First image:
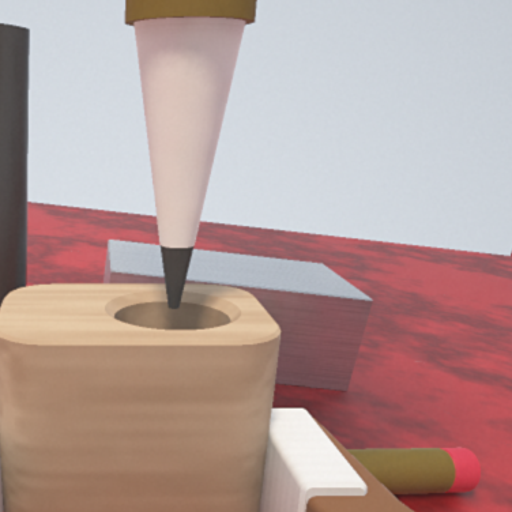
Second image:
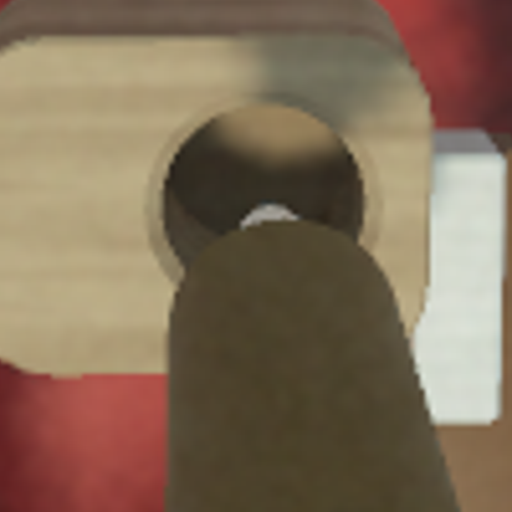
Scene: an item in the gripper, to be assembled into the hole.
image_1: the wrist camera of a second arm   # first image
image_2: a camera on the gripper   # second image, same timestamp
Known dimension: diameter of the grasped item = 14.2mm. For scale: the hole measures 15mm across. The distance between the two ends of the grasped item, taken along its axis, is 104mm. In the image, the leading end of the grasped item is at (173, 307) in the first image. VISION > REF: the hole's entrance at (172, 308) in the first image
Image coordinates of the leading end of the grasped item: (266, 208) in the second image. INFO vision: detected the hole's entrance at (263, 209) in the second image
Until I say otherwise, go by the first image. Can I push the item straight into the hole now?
Yes. It's lined up and straight, so push it straight in.
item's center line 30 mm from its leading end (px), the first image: (187, 47)
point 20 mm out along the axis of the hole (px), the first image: (180, 144)
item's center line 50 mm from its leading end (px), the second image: (296, 422)
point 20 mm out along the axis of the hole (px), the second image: (273, 279)
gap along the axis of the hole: 0.2 mm
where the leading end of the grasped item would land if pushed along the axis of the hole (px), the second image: (266, 208)
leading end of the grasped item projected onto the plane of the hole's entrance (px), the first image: (173, 308)
